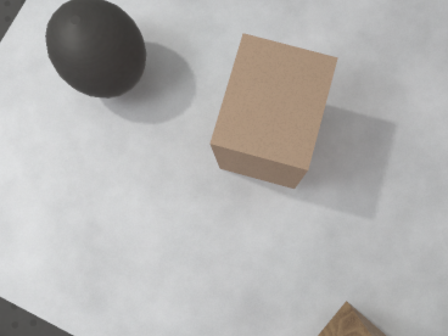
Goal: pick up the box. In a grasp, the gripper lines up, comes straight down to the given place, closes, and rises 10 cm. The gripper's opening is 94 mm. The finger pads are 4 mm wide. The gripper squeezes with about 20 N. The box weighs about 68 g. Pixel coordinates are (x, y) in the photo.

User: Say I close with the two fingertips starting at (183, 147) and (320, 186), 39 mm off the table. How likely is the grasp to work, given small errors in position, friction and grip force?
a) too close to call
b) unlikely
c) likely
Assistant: a
